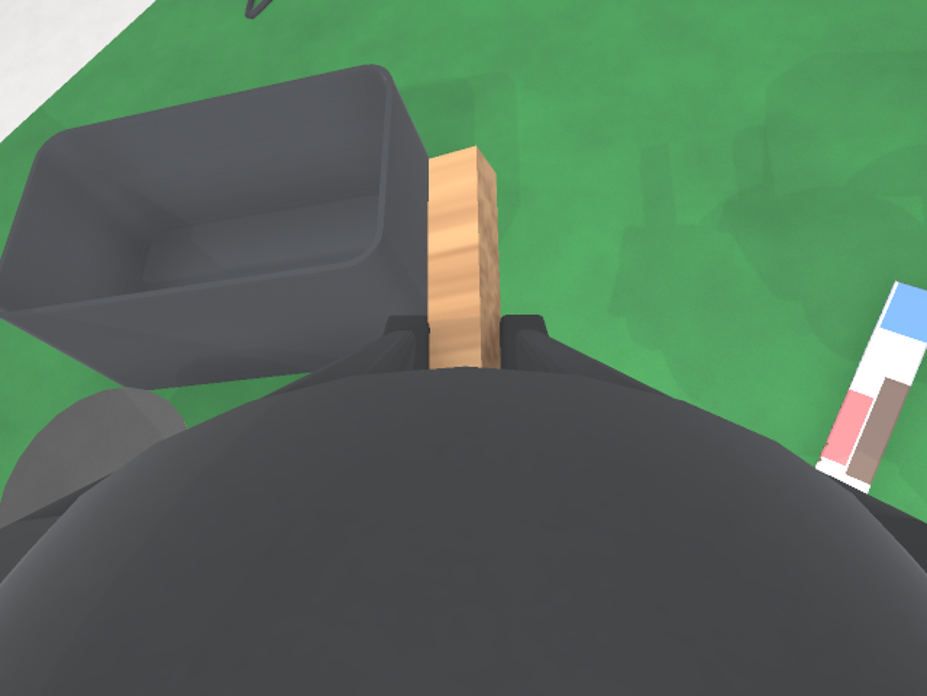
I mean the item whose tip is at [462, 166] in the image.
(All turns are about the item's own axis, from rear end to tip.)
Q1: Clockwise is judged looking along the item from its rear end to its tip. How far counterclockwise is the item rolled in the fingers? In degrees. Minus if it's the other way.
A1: +24
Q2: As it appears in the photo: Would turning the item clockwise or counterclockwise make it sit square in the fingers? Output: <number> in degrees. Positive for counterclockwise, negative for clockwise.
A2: -24
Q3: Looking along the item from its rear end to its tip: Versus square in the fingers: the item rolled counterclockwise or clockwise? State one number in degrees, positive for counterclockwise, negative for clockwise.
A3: +24
